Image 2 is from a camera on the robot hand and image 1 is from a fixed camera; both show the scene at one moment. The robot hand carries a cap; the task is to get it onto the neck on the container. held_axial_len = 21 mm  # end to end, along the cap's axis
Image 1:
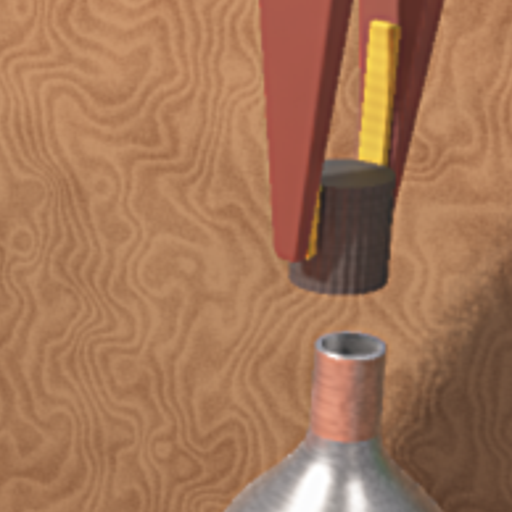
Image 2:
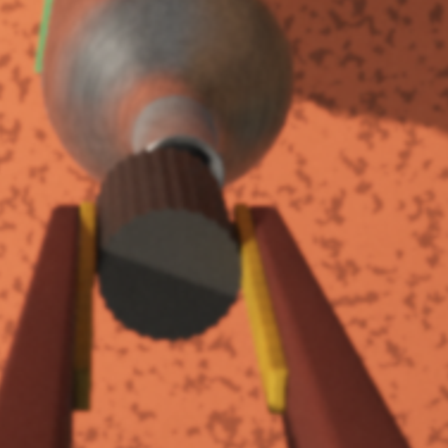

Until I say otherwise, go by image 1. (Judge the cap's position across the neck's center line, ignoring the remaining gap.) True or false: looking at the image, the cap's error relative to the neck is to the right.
False
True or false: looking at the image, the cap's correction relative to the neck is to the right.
True
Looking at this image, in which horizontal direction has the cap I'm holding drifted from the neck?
To the left.
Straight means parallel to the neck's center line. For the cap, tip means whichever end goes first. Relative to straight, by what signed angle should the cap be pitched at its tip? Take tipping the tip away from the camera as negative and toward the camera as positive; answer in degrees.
-1.7°
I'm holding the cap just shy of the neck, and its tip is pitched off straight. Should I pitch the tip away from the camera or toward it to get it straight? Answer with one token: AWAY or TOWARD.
AWAY
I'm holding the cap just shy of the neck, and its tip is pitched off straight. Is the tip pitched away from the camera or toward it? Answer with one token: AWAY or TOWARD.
TOWARD
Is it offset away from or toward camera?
Toward
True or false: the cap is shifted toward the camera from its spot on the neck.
True
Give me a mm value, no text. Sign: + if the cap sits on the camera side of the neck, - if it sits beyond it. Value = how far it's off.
2.2
